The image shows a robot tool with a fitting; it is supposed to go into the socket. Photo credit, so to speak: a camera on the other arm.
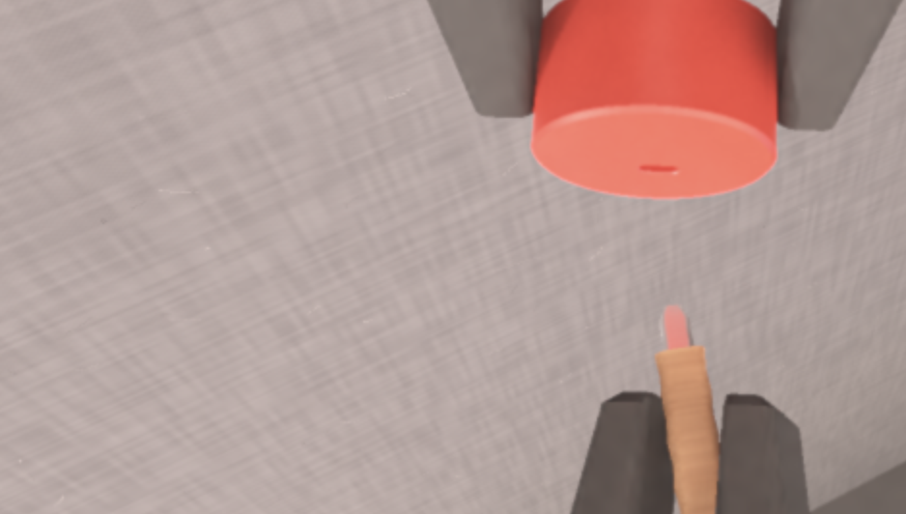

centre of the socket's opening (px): x=659, y=169
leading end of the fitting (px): x=672, y=306
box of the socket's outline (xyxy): [639, 165, 678, 173]
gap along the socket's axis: 6.6 mm
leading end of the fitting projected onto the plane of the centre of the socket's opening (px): x=673, y=261
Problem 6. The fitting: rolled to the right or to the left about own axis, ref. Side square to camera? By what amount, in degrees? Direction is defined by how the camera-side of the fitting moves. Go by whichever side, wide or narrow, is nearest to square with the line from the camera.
Hard to tell from this view: probably between 19 deg left and 11 deg right. A closer look or another angle would help.
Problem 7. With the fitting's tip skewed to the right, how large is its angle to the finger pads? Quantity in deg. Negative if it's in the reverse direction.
-14
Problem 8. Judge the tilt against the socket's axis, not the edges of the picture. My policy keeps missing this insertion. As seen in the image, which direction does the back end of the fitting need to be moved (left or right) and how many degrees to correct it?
Left, 11 degrees
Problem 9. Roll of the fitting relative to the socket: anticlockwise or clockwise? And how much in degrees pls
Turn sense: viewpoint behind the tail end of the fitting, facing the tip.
Hard to tell from this view: probably between 9 deg clockwise and 21 deg anticlockwise. A closer look or another angle would help.
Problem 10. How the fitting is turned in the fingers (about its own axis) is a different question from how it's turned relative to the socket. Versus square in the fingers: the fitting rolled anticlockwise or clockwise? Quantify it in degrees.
Can't tell exactly from this view: somewhere between 43 deg clockwise and 14 deg clockwise. I'd look again from closer, or from another side.
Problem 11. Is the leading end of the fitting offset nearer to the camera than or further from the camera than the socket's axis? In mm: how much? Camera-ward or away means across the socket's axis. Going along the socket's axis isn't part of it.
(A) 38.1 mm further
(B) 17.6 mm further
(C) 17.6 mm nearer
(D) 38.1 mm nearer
A
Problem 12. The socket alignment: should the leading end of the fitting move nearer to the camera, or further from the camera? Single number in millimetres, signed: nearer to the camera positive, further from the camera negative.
+38.1
